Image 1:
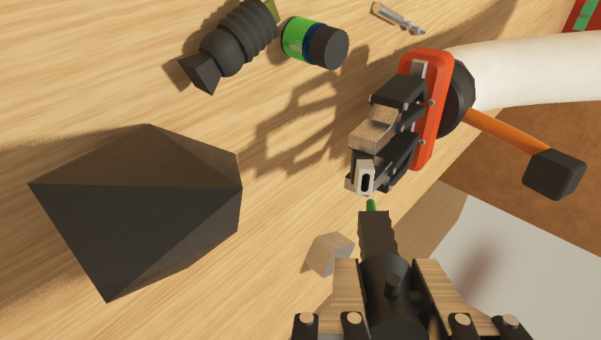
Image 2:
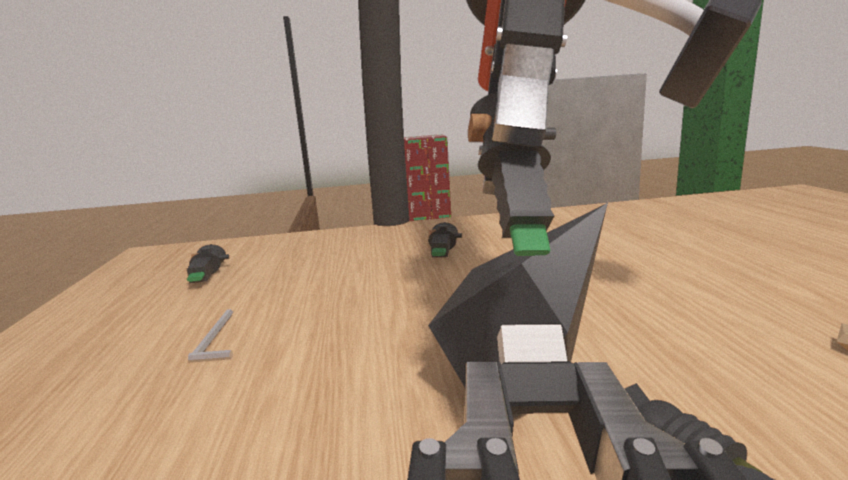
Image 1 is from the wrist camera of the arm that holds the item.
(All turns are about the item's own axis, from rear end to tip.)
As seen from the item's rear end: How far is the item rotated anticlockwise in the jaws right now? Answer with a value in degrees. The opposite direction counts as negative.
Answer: 4
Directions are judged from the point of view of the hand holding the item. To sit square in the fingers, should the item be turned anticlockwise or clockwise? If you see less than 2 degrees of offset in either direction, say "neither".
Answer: clockwise
